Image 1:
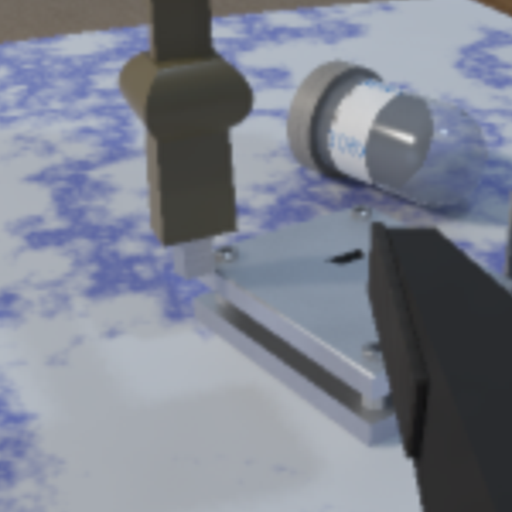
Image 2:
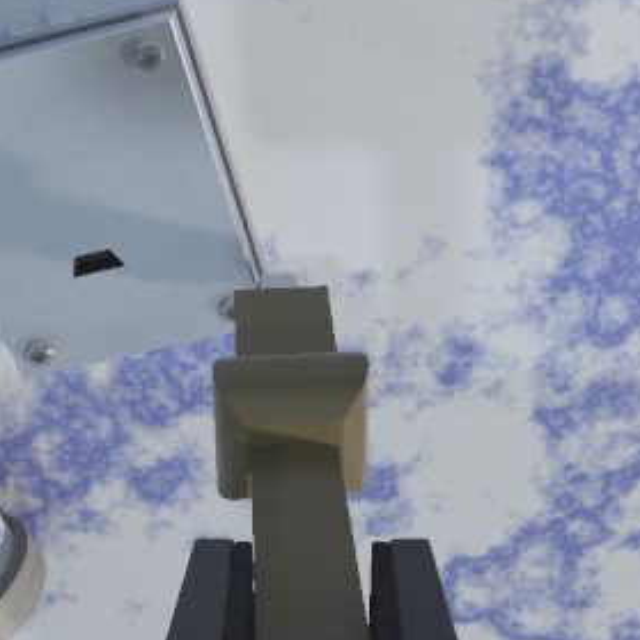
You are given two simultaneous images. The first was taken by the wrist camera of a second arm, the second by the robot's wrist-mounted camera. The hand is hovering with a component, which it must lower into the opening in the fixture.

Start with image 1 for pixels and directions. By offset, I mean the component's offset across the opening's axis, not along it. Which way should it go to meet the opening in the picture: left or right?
Right
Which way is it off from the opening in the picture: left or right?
Left
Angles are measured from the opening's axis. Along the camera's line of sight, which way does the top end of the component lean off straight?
Toward the camera
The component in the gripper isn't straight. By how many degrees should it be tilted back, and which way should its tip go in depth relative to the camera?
4.2°, tip toward the camera
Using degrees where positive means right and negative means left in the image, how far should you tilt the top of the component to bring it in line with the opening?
1.5°
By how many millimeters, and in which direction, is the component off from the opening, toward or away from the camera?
8.1 mm toward the camera
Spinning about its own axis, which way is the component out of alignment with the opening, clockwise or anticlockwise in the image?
It's out clockwise.
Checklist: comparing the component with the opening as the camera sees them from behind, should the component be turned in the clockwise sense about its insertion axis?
No
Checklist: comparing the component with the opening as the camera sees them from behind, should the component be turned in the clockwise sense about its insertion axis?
No
